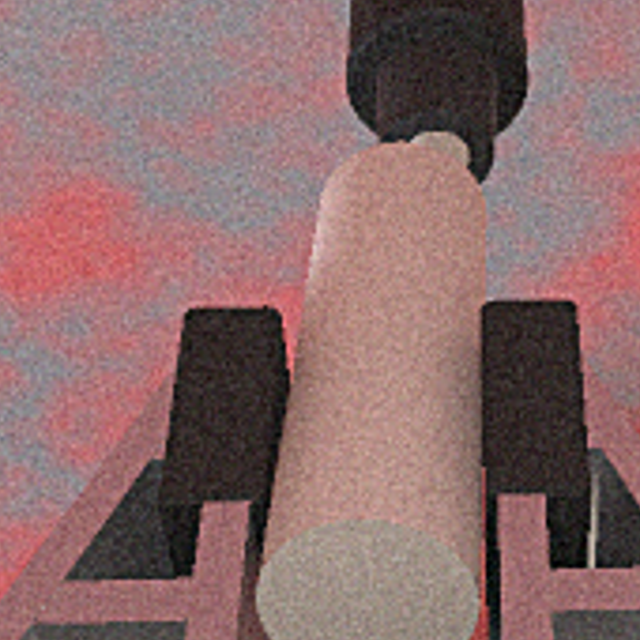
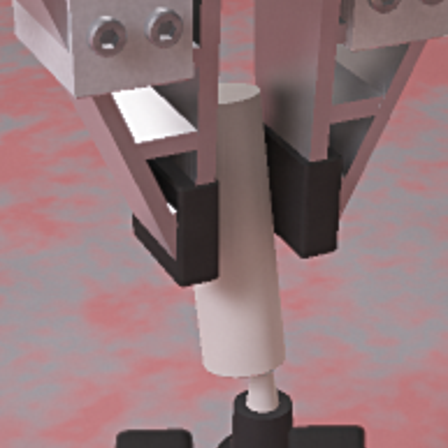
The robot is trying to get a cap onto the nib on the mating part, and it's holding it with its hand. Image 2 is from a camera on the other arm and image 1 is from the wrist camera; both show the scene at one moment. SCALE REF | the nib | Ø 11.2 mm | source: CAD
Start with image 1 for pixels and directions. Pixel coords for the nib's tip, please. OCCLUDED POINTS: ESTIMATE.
[436, 206]
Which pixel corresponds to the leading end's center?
[403, 212]
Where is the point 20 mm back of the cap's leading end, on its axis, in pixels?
[390, 356]
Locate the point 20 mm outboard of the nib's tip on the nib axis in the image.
[435, 378]
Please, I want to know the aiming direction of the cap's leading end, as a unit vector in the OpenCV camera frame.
[0.01, -0.52, 0.85]
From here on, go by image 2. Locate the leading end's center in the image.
[245, 360]
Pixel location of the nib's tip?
[262, 369]
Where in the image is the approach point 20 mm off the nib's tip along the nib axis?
[261, 264]
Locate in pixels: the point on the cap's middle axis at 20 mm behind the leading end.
[232, 248]
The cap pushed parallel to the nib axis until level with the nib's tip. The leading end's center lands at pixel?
[245, 370]
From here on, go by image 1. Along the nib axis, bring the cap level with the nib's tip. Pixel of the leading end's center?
[403, 197]
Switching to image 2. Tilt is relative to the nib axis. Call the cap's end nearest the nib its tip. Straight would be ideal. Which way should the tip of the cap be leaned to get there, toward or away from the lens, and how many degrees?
Away from the lens, 7°
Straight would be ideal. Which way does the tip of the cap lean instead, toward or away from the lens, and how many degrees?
Toward the lens, 7°
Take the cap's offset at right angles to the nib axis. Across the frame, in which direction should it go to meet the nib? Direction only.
right
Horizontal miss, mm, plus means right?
-2.9 mm
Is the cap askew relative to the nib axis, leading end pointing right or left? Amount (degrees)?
5° right
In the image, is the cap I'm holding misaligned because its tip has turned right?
Yes
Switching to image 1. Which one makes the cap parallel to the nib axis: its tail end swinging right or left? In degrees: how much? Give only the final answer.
2° right
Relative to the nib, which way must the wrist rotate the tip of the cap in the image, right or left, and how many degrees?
Left, 2 degrees
